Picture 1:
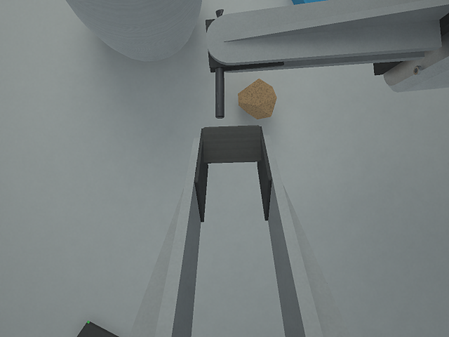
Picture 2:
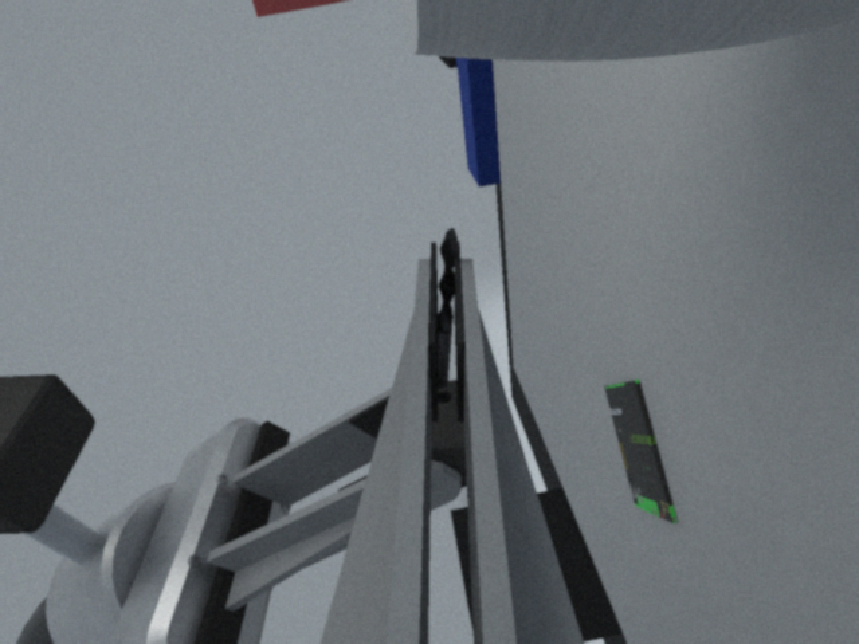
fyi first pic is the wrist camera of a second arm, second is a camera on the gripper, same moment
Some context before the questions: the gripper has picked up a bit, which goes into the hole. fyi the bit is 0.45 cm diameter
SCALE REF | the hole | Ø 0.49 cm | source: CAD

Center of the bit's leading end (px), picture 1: (219, 117)
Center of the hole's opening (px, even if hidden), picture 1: (220, 130)
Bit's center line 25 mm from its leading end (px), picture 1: (219, 68)
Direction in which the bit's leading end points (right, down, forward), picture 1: [0.00, 1.00, -0.07]
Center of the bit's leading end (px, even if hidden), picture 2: (440, 383)
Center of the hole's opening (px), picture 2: (444, 397)
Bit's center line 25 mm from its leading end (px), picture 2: (444, 326)
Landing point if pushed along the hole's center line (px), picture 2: (441, 396)
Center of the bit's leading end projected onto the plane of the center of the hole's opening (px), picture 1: (220, 130)

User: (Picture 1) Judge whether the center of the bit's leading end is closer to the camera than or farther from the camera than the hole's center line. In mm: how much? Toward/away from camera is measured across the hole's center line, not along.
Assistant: 1 mm closer

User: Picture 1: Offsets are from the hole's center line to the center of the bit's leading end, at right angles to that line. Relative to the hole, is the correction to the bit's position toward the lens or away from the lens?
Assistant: Away from the lens

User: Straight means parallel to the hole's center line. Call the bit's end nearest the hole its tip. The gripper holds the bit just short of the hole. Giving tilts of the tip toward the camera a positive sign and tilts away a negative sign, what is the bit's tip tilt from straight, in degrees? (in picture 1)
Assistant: +3°

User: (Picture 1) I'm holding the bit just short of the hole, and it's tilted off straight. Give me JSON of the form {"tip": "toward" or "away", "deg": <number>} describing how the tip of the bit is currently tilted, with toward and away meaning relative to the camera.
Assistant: {"tip": "toward", "deg": 3}

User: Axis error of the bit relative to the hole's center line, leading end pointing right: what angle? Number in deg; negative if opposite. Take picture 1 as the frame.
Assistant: -2

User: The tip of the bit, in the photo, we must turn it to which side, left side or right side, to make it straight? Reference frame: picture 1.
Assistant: right
